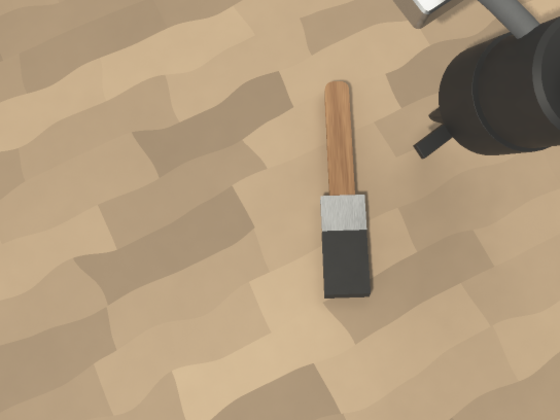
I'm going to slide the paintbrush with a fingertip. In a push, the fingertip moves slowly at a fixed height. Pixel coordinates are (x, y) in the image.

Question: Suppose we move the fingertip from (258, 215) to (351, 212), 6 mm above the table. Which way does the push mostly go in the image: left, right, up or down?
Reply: right

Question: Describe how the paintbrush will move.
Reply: It slides, and turns counterclockwise by about 20° (seen from above).
